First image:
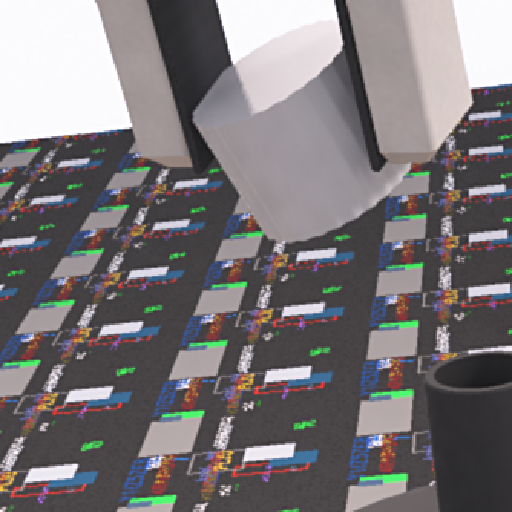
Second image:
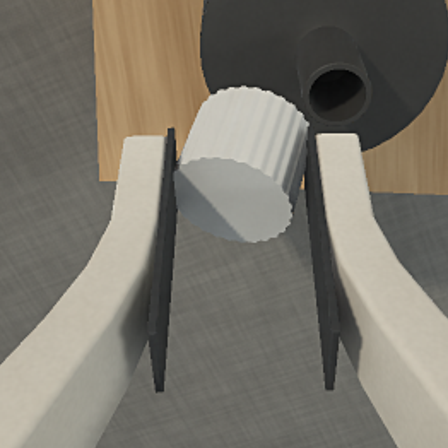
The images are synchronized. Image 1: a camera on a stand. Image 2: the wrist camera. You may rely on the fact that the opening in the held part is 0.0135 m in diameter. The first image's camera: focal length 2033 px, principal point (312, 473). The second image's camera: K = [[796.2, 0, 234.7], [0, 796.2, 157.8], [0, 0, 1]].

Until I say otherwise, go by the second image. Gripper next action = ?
Tilt the held part's tail end 18 degrees to the right and 16 degrees toward the viewer, pivoting on its leading end. Move the held part 13.9 mm to the right and 5.0 mm away from the viewer. Then push it straight on.
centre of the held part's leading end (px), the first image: (339, 187)
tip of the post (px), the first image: (482, 370)
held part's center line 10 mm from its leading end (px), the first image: (290, 106)
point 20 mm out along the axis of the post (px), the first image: (461, 175)
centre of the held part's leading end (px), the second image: (254, 131)
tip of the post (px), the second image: (337, 95)
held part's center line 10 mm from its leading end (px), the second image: (237, 180)
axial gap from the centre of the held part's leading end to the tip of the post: 18.1 mm
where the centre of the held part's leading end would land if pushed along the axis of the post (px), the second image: (251, 83)
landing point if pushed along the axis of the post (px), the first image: (361, 356)
